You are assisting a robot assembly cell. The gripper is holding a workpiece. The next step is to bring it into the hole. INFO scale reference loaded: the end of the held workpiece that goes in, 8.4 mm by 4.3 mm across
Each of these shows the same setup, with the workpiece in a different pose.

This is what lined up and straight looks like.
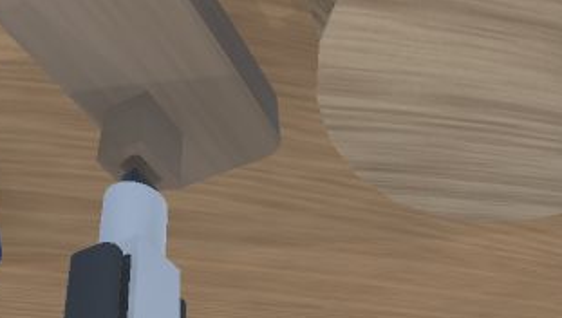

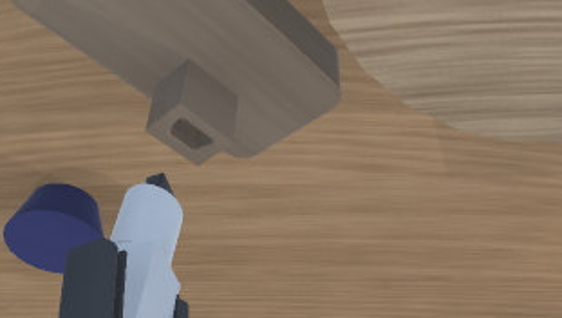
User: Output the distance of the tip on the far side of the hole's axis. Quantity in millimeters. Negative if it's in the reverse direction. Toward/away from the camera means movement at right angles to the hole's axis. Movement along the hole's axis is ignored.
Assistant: 6
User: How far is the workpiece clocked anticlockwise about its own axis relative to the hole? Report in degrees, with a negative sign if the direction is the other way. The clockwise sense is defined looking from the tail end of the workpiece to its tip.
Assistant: -31.3
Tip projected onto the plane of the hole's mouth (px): (167, 152)
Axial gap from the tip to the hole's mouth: 10 mm

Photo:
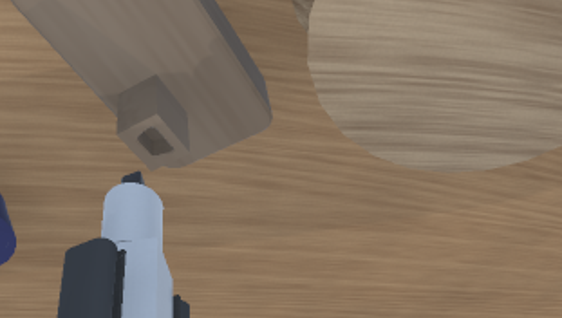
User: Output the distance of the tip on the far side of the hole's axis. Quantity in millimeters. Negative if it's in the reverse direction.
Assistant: -7
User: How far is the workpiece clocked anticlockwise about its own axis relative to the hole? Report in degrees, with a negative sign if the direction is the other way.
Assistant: -20.8
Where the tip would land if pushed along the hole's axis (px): (135, 123)
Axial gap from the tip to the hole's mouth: 19 mm

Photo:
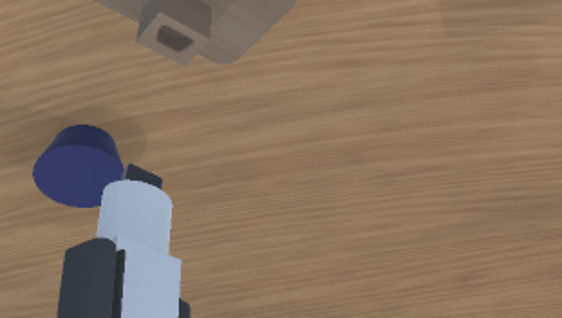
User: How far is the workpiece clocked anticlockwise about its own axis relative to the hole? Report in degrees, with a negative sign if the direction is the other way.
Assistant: -4.0
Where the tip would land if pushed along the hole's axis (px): (156, 40)
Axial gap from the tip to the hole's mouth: 46 mm

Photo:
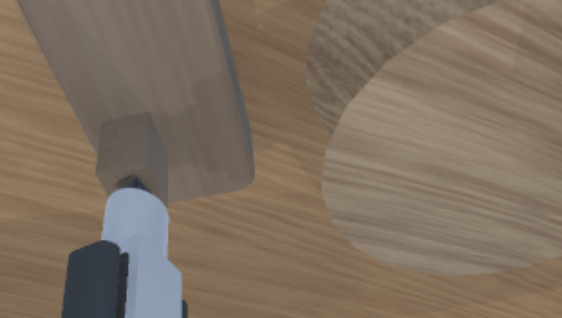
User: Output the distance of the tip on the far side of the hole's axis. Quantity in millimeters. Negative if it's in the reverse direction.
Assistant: -1
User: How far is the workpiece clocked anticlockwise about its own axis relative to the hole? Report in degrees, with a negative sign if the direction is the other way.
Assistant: 16.8
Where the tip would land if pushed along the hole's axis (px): (139, 190)
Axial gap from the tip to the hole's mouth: 1 mm

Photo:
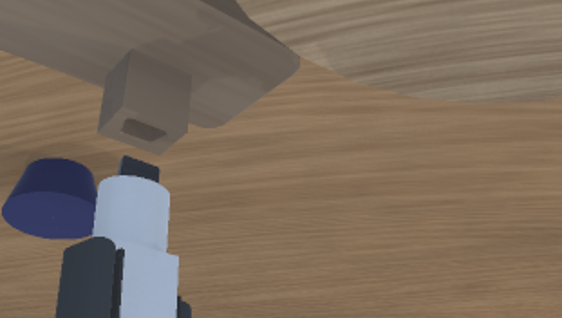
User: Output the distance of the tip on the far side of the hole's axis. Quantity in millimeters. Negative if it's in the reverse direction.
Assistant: 0
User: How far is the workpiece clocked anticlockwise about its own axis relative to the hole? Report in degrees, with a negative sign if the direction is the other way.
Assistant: 0.0
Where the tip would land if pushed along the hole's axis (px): (140, 133)
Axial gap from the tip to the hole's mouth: 8 mm

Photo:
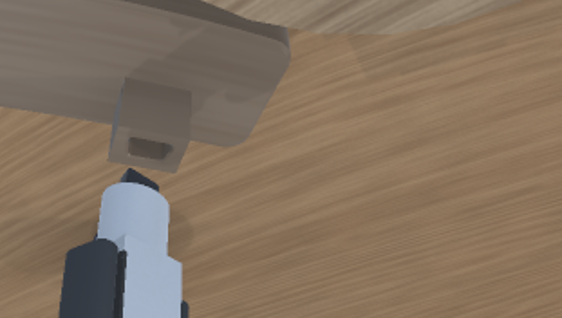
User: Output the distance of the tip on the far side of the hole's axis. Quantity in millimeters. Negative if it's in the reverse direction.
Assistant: 2
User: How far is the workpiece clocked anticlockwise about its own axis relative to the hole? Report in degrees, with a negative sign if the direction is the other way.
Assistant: -28.4
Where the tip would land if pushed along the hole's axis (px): (140, 158)
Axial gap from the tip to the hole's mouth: 6 mm

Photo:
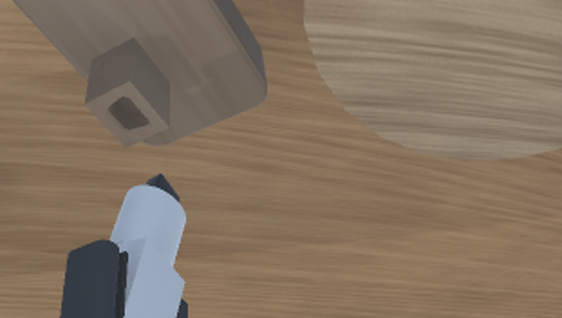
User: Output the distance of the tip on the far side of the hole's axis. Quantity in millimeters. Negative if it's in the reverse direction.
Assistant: 10
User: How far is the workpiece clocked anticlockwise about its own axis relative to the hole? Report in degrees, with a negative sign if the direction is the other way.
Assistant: -1.2
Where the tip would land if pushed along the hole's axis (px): (163, 149)
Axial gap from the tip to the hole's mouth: 11 mm
